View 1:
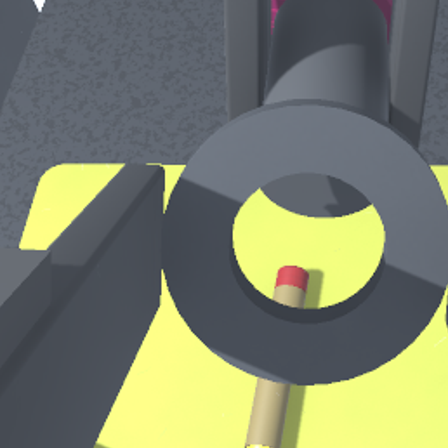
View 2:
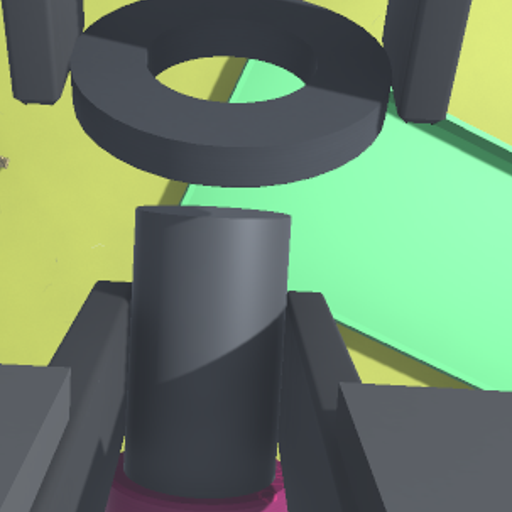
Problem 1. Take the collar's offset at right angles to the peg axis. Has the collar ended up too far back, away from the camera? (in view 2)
No
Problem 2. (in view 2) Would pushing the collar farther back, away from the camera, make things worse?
No
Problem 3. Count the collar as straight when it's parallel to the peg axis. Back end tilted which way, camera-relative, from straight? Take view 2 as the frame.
Toward the camera.
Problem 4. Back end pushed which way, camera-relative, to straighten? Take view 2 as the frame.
Away from the camera.
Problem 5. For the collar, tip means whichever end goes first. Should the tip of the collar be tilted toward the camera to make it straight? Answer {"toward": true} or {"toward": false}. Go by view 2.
{"toward": true}
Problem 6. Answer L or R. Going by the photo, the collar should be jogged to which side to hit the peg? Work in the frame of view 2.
L
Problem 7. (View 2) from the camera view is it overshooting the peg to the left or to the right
to the right
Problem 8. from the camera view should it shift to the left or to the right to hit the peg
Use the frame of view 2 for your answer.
to the left
